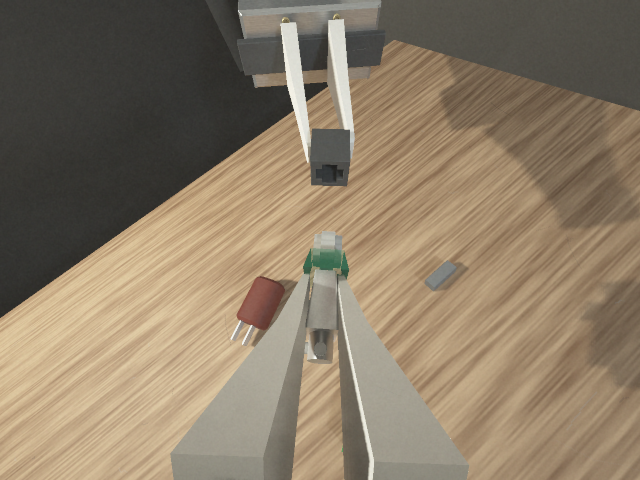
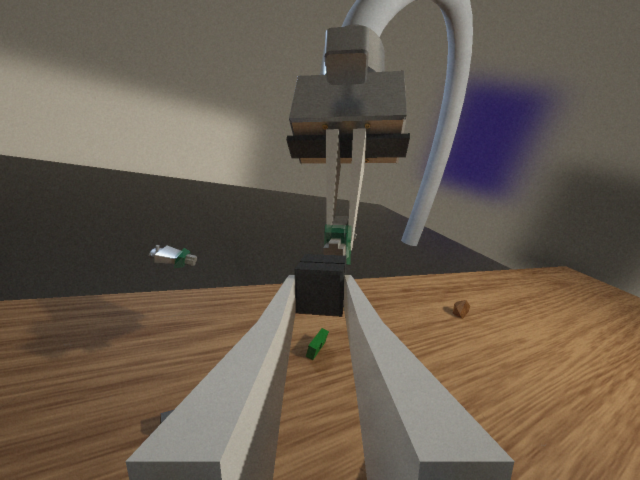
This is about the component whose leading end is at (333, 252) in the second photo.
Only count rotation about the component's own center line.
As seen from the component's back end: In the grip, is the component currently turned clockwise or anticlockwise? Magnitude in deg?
0 deg
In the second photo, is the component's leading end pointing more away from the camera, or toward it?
toward
